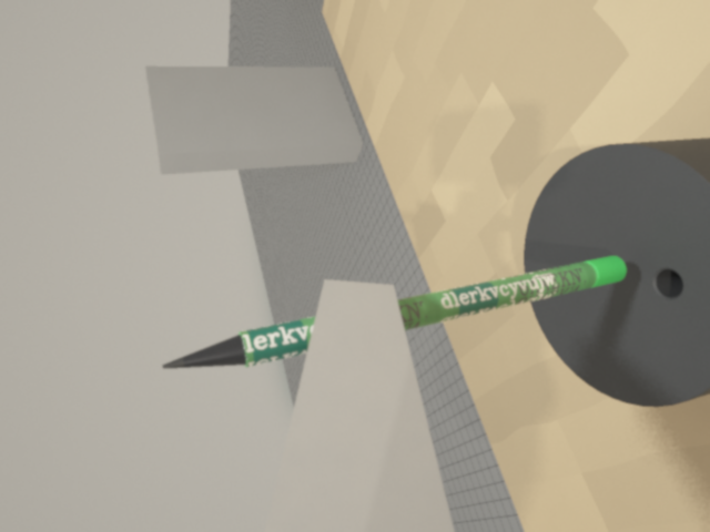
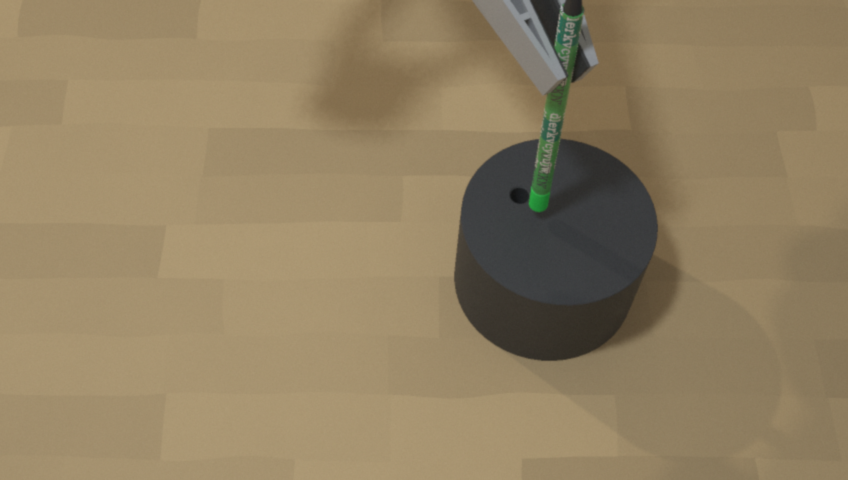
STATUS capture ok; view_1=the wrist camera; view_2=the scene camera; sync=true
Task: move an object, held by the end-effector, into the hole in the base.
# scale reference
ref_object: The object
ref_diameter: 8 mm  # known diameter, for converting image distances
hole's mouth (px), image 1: (667, 283)
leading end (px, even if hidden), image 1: (616, 268)
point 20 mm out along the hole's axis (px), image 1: (616, 294)
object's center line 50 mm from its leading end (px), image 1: (484, 297)
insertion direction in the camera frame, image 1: [0.93, -0.13, 0.35]
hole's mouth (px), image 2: (519, 195)
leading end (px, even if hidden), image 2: (538, 205)
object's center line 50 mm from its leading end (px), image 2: (551, 131)
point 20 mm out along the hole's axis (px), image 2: (524, 168)
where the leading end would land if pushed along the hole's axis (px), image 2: (536, 214)
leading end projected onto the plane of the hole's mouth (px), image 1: (634, 265)

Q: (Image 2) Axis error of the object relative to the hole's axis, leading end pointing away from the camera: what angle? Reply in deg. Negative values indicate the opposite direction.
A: -1.7

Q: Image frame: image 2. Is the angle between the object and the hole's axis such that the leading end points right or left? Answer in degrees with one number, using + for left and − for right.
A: -1.4

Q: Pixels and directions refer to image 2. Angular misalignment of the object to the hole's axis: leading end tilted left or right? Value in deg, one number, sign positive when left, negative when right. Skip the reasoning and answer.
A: -1.4

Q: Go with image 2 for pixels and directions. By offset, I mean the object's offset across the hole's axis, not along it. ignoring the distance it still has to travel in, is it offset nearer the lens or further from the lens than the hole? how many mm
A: nearer the lens, 8 mm

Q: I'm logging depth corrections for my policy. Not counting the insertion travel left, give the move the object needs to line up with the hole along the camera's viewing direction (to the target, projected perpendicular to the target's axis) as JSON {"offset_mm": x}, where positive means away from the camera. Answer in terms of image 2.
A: {"offset_mm": 8}

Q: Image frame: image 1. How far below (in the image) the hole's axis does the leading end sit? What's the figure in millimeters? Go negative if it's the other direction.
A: -7

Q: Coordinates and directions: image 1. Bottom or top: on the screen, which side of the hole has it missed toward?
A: top
